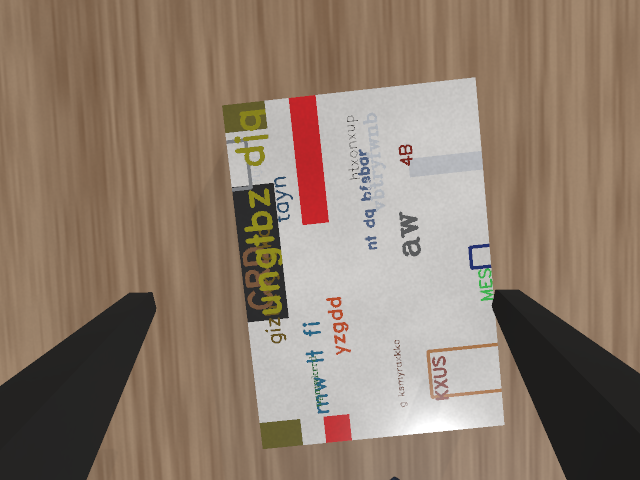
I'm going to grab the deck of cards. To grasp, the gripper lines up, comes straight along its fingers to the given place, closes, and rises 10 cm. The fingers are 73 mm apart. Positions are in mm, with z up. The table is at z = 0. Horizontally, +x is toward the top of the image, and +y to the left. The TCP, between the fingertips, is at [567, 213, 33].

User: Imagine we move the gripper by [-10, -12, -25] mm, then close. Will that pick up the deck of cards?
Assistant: Yes.

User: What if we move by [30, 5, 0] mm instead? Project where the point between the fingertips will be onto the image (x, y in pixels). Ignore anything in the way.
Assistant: [298, 158]

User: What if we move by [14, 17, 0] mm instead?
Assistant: [244, 235]
